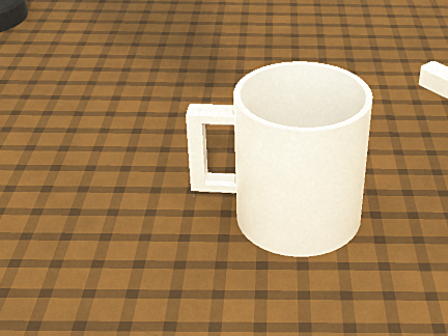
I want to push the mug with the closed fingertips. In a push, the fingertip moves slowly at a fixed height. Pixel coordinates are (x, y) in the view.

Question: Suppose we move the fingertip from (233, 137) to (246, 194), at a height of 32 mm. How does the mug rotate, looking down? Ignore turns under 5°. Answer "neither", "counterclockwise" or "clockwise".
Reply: counterclockwise
